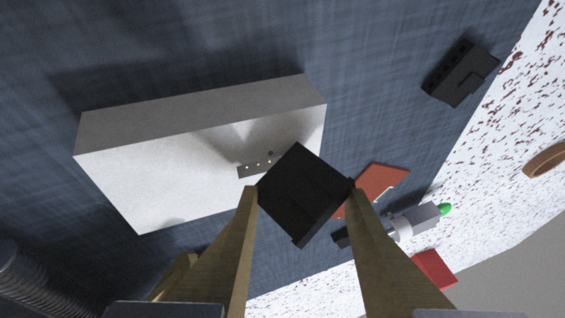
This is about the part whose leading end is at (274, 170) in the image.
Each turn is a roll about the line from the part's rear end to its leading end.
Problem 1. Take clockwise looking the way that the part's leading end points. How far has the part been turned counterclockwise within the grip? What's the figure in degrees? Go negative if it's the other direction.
23
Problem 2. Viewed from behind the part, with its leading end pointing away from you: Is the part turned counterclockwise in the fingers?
yes
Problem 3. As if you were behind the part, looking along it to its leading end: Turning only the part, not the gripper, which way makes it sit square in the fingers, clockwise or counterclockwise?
clockwise
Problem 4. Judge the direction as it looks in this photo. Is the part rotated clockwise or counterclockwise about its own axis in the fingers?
counterclockwise
